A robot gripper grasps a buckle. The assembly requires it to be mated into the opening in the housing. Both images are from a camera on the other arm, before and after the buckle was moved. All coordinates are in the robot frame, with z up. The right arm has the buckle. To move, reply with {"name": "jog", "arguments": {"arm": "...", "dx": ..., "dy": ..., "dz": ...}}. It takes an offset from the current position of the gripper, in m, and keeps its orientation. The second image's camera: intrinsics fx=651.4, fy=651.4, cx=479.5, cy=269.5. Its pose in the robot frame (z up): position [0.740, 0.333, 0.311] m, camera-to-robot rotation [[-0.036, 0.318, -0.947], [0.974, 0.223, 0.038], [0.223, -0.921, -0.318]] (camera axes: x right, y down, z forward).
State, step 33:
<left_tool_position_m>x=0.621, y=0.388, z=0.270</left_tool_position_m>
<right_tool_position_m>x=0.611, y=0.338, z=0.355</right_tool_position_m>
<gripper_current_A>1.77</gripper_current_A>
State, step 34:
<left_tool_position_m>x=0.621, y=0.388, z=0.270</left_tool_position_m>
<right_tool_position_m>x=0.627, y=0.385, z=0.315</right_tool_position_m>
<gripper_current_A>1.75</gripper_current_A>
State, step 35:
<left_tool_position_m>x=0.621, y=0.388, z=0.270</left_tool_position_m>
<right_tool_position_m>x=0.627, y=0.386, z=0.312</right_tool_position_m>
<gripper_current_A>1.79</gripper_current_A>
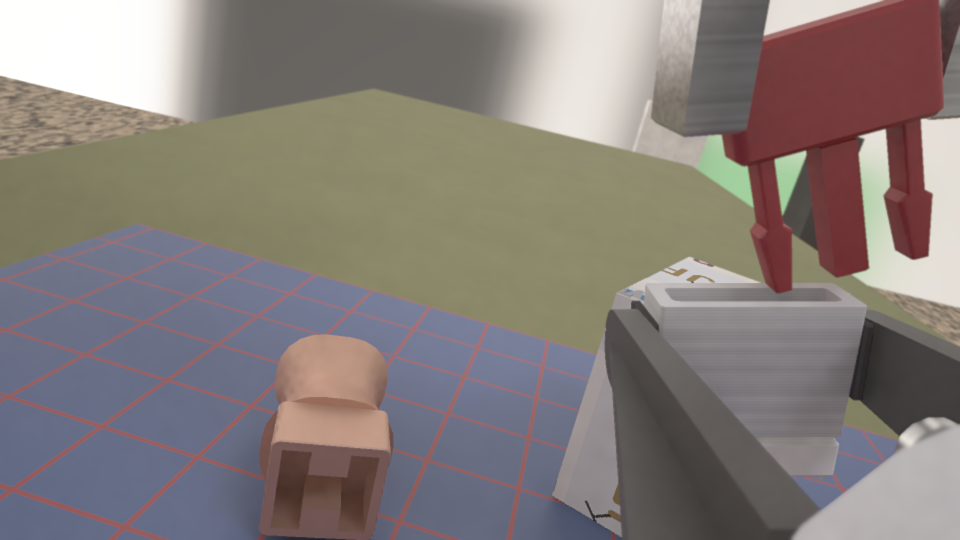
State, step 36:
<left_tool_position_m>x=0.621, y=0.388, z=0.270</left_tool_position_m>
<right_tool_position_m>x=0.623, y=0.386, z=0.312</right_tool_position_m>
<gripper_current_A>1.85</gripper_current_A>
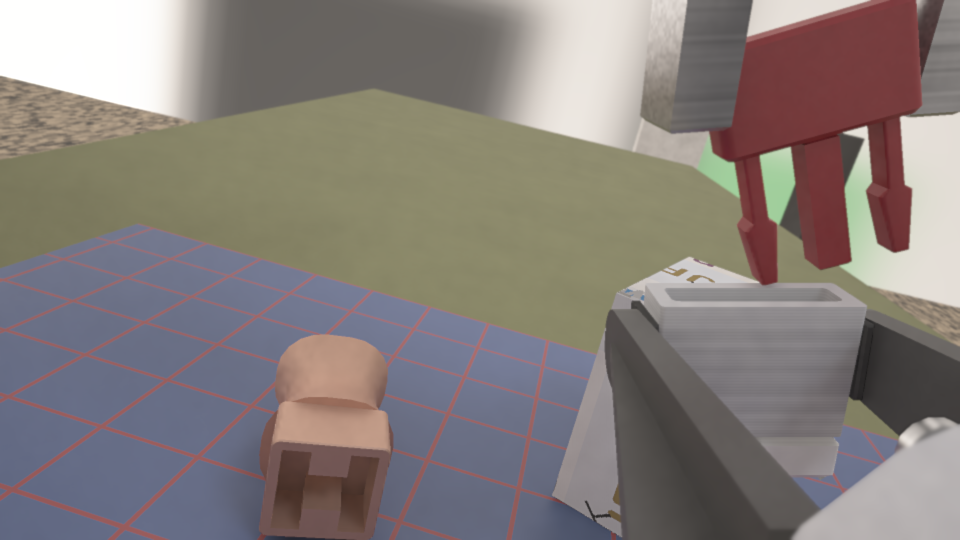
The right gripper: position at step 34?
x=0.627, y=0.385, z=0.315
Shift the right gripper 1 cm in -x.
{"name": "jog", "arguments": {"arm": "right", "dx": -0.010, "dy": 0.000, "dz": 0.000}}
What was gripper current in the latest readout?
1.85 A
